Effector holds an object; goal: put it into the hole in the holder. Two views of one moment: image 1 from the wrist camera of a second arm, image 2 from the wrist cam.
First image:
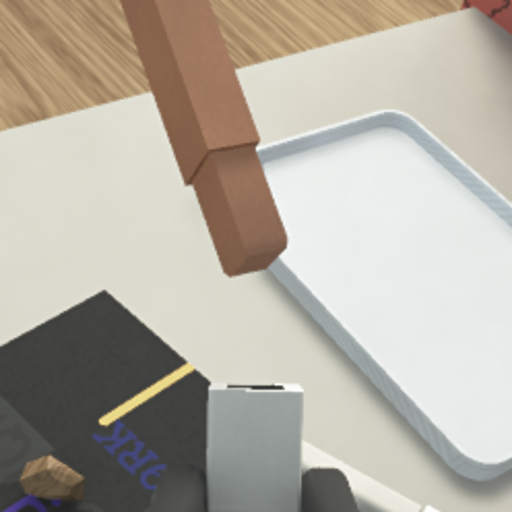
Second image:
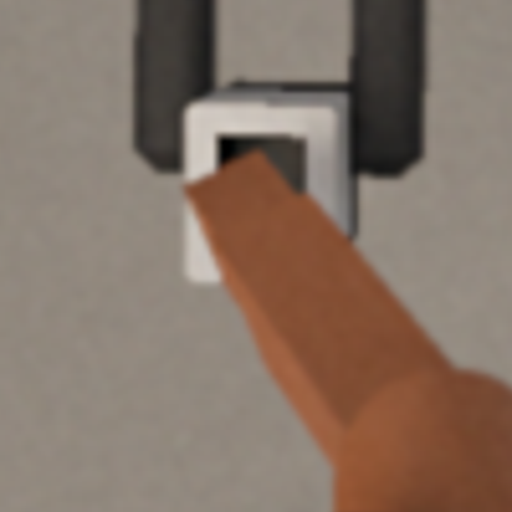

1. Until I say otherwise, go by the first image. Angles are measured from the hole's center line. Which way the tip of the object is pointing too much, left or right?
It points too much to the right.
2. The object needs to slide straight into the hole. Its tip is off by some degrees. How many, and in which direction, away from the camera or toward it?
12 degrees, toward the camera.
